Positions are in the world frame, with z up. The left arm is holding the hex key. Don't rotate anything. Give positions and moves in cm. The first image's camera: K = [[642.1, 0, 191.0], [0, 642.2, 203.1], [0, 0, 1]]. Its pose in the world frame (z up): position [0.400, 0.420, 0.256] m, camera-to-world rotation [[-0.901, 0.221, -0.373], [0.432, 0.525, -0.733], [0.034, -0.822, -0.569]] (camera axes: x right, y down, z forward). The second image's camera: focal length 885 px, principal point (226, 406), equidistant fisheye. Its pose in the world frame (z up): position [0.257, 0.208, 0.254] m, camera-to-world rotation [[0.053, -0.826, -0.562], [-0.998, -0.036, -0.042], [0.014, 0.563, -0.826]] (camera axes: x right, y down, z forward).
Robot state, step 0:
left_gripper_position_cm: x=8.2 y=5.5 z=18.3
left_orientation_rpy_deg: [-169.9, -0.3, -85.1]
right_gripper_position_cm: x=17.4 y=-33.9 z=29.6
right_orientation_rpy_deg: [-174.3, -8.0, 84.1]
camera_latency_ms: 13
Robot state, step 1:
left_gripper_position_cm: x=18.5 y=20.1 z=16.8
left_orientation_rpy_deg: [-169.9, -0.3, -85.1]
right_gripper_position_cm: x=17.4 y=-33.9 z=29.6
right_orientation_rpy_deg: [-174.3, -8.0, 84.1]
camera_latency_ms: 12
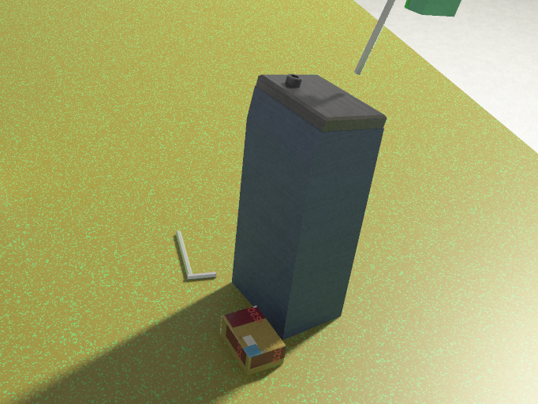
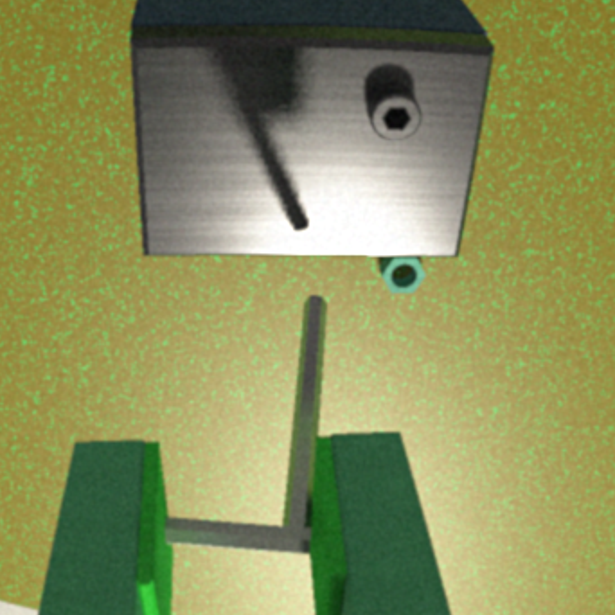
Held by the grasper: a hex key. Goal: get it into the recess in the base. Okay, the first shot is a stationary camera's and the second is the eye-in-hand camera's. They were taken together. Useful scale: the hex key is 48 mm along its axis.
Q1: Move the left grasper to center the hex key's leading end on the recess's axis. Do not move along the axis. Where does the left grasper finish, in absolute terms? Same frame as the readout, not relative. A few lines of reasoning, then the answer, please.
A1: Now at x=18.5 y=20.1 z=16.8
Move by x=3.0 y=-0.9 z=0.5
x: 18.5 + 3.0 = 21.5
y: 20.1 - 0.9 = 19.2
z: 16.8 + 0.5 = 17.3
Answer: x=21.5 y=19.2 z=17.3
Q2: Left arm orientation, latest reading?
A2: [-169.9, -0.3, -85.1]
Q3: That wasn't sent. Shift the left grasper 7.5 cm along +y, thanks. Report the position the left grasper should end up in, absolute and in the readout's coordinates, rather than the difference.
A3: x=18.5 y=27.6 z=16.8
